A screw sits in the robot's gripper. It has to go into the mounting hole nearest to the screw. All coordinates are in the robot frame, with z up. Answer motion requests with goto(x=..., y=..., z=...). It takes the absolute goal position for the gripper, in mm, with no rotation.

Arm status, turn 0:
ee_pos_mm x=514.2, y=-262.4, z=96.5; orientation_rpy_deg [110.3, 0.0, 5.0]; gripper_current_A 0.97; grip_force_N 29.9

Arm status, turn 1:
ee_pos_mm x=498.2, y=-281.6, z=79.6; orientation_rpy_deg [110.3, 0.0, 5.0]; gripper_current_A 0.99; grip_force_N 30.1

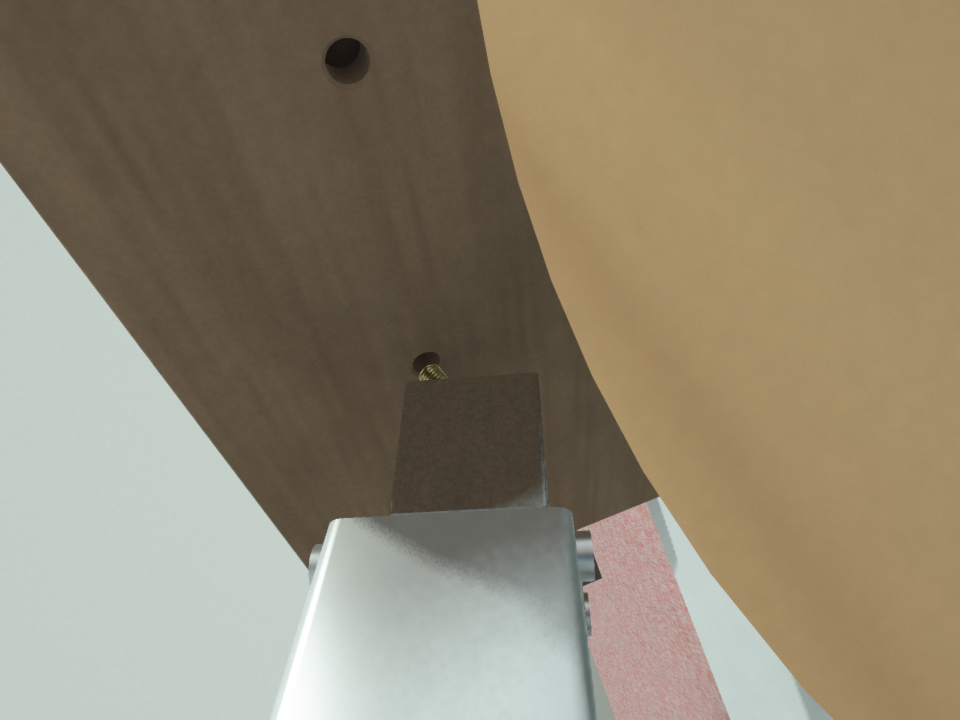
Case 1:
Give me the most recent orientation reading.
[110.3, 0.0, 5.0]

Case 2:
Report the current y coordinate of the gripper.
-281.6 mm

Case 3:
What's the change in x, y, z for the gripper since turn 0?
x=-16.0, y=-19.2, z=-16.9
